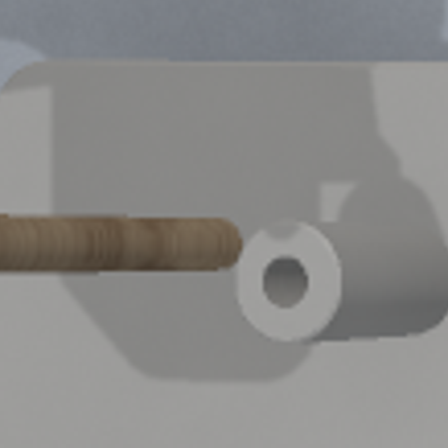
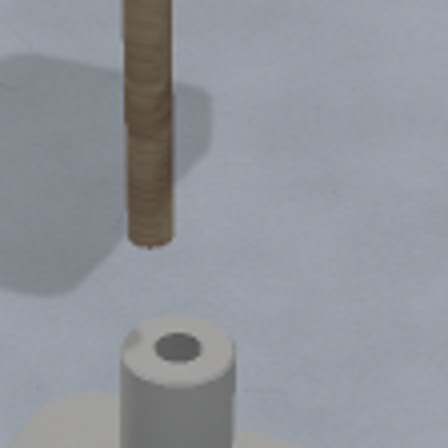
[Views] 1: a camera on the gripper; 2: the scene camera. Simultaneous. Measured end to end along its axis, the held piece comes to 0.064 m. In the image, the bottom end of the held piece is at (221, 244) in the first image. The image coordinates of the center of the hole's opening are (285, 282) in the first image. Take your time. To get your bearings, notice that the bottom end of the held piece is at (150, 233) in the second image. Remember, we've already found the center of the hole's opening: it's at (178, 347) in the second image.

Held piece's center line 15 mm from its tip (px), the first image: (121, 244)
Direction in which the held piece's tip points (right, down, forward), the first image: [0.64, 0.00, 0.77]
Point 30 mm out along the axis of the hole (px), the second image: (183, 120)
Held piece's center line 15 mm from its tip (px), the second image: (149, 124)
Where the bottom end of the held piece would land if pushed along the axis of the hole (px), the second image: (149, 335)
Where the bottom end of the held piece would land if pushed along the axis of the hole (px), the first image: (292, 245)
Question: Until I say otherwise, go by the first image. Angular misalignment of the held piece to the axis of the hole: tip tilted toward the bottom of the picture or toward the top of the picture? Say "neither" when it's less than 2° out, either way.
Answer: neither
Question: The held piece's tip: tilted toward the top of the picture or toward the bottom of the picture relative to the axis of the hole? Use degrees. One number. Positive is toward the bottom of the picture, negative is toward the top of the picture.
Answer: 0
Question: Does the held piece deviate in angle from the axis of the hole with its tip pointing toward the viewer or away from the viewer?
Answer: Toward
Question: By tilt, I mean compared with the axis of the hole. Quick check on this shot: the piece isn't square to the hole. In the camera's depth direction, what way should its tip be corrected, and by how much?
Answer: Away from the camera, 5°
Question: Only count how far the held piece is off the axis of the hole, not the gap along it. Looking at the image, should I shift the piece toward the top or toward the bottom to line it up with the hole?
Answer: Shift it toward the bottom of the image.
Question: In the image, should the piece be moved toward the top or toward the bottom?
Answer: Bottom
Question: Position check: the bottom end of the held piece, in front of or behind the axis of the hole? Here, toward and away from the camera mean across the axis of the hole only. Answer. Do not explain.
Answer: In front
